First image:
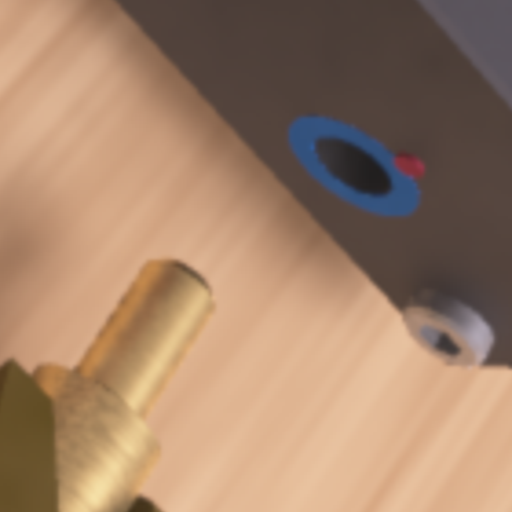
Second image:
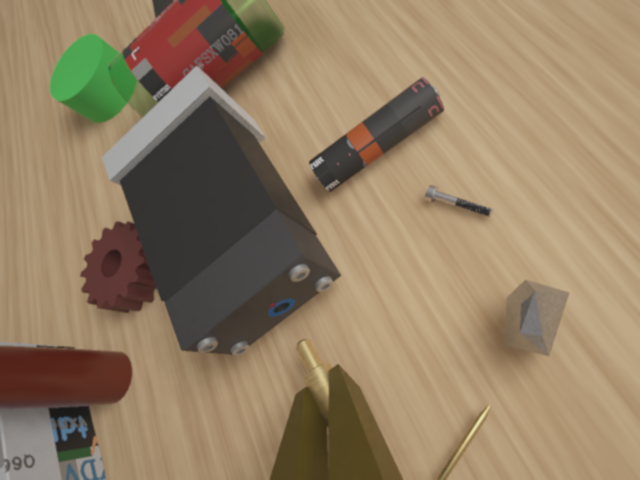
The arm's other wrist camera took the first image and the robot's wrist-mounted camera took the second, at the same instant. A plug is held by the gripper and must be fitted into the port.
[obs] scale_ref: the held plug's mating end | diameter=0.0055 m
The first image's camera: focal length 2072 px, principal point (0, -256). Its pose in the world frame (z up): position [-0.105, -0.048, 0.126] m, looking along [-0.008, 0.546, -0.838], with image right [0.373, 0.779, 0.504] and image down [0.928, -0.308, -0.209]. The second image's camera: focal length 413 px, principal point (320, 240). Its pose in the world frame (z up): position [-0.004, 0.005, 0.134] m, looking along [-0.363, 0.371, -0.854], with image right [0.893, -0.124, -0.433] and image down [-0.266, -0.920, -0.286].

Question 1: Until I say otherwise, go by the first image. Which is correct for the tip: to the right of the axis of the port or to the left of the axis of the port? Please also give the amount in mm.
5.1 mm left
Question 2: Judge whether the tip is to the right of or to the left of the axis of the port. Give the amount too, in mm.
5.1 mm left
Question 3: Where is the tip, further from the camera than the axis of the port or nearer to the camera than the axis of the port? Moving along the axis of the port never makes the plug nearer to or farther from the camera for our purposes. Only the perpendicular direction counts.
further
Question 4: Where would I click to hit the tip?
(186, 277)
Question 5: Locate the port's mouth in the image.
(352, 166)
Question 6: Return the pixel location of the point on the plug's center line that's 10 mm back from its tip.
(105, 400)
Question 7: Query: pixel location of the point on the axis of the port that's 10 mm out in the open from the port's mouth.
(277, 284)
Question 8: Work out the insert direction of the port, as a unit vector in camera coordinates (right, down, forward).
[0.57, -0.65, 0.50]
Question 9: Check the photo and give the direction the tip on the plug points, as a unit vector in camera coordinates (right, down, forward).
[0.56, -0.65, 0.51]
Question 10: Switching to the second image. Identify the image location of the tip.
(301, 342)
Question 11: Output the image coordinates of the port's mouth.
(281, 307)
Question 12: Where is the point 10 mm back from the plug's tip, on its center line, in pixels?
(315, 368)
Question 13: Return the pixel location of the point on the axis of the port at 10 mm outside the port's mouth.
(295, 333)
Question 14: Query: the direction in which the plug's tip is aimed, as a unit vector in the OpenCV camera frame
[-0.46, -0.73, 0.50]
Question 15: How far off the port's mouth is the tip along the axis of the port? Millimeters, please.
11.3 mm
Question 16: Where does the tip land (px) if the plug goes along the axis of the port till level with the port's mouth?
(287, 314)
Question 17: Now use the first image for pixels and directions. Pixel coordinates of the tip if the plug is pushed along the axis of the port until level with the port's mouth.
(271, 149)
